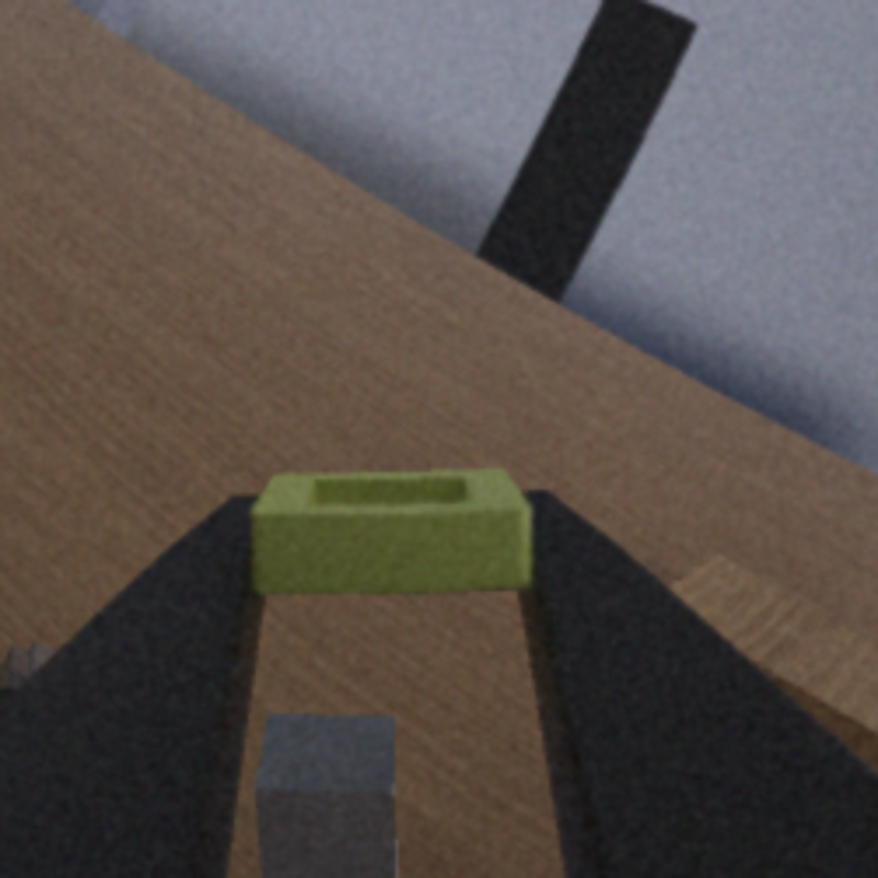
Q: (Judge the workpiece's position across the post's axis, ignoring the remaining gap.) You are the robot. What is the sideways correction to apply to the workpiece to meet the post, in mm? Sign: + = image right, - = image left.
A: -7.0 mm
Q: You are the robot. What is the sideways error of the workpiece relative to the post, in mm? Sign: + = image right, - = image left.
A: +7.0 mm
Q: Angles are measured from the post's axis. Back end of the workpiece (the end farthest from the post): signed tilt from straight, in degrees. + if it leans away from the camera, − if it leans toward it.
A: 16.2°
